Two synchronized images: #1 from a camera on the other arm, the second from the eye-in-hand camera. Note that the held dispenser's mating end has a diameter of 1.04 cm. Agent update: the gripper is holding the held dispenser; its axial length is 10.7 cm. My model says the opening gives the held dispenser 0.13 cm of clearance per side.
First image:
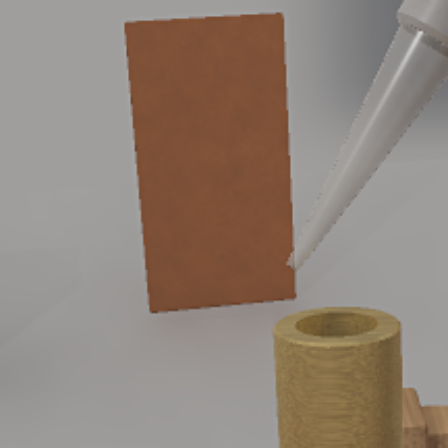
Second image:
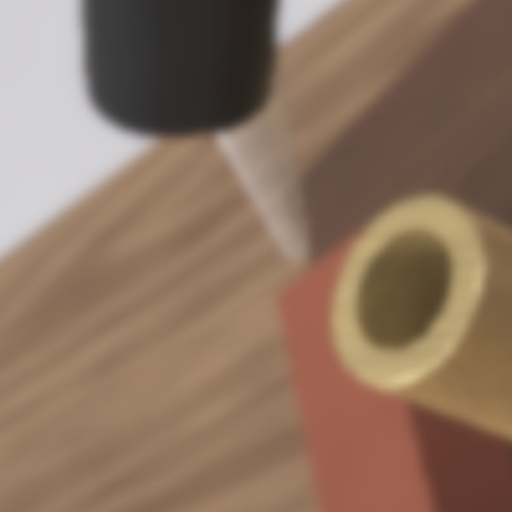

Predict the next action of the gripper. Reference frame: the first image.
Tilt the held dispenser's back end 34° left and 8° closer to the camera, pivoting on its tip. Shift the held dispenser 6.5 mm right and 3.3 mm closer to the camera. Then push it straight in.
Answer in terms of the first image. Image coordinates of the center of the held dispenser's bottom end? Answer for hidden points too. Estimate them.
[292, 267]
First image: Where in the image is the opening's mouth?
[336, 324]
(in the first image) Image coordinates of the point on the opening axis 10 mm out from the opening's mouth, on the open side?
[334, 261]
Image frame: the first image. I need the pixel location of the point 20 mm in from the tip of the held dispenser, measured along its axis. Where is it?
[361, 155]
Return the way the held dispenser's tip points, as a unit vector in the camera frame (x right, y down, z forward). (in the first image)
[-0.52, 0.84, 0.17]
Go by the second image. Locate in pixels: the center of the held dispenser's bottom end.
[297, 251]
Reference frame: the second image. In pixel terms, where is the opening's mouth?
[403, 289]
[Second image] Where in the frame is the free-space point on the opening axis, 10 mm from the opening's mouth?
[333, 257]
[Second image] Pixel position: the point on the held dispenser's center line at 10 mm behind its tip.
[278, 196]
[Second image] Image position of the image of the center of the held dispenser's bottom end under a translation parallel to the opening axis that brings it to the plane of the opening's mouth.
[355, 277]
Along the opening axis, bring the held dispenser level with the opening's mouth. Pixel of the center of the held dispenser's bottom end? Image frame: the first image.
[294, 319]
